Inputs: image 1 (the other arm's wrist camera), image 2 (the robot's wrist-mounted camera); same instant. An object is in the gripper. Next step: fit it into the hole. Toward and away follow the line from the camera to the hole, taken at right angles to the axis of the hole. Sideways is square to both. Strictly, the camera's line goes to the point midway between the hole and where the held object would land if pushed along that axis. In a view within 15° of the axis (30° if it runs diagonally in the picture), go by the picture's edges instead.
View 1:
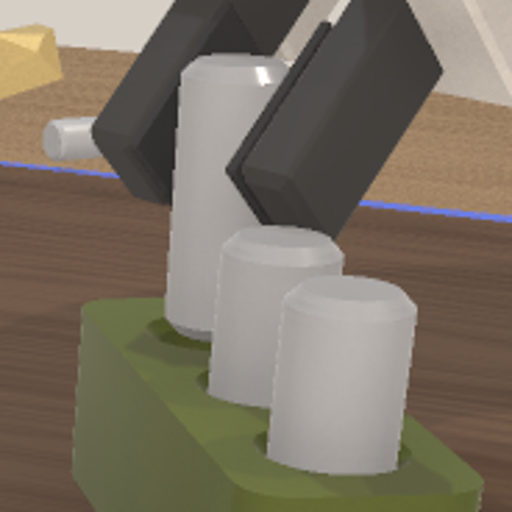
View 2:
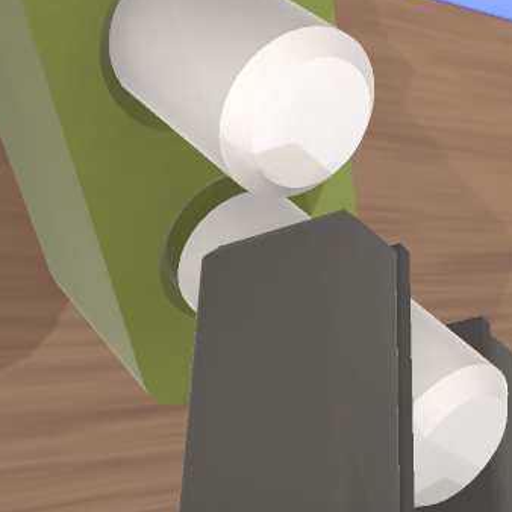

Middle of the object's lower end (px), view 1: [219, 331]
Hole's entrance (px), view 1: [213, 332]
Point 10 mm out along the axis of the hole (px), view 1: [219, 266]
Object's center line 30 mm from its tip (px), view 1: [235, 126]
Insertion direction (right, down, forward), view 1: [-0.03, 0.90, 0.43]
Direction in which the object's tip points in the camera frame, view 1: [-0.02, 0.91, 0.41]
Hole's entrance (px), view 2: [238, 244]
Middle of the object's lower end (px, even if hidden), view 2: [232, 245]
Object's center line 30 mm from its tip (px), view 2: [396, 394]
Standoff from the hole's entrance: 0.0 cm
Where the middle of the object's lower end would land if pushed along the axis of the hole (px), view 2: [231, 244]
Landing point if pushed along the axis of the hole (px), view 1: [218, 333]

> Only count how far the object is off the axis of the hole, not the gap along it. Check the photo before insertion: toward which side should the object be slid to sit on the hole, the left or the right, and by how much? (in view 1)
The left, 1 mm

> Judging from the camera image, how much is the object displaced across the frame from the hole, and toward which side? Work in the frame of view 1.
1 mm toward the right

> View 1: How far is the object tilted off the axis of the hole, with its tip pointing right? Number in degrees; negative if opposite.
1

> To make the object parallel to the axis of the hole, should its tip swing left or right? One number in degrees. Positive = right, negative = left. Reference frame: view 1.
-1
